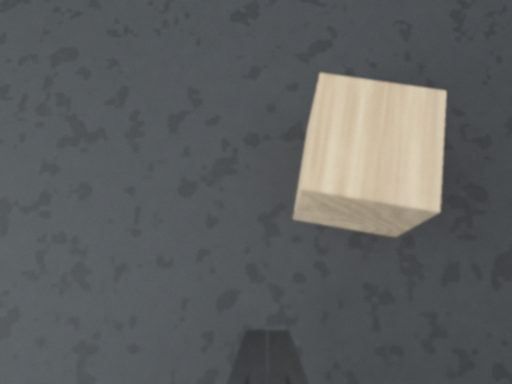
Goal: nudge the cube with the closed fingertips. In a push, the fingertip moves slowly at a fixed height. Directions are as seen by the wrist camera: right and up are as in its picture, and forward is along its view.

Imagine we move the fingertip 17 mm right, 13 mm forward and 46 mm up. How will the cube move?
It slides, and turns clockwise by about 35° (seen from above).
